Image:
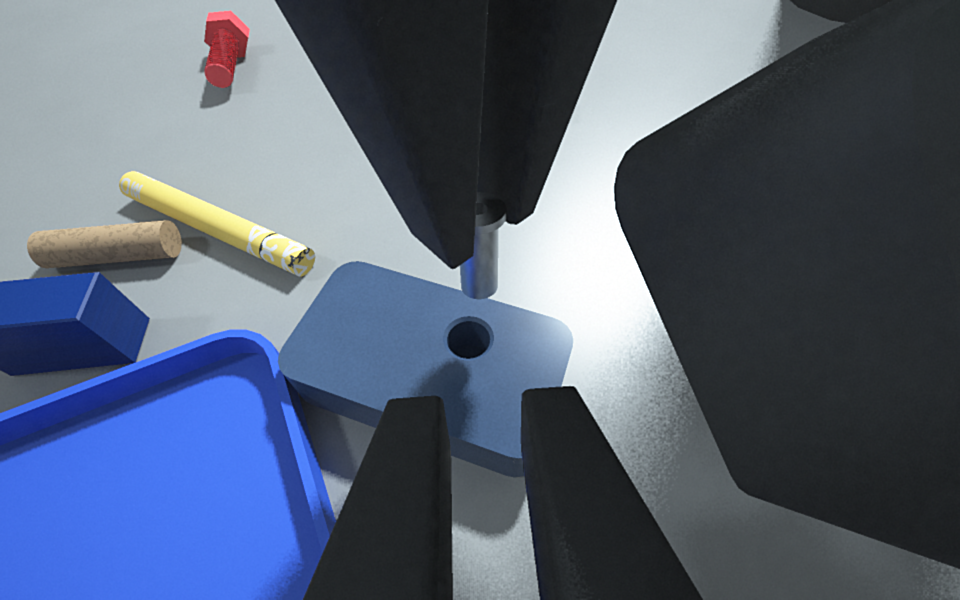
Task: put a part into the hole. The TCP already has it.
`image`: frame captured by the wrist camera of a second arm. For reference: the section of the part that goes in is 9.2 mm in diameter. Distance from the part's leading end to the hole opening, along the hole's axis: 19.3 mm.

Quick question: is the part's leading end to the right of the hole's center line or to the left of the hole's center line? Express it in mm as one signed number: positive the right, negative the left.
+3
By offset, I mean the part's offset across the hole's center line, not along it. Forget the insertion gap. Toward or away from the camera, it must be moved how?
Toward the camera
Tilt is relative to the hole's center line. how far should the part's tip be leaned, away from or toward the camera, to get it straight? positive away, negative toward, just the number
+9°
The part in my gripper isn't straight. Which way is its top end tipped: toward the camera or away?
Away from the camera.
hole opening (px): (468, 337)
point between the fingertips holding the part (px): (473, 225)
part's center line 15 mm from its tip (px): (478, 238)
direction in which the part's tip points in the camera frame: [0.01, 0.69, 0.73]
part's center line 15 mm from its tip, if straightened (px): (478, 246)
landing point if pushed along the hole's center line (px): (480, 326)
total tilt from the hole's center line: 9°
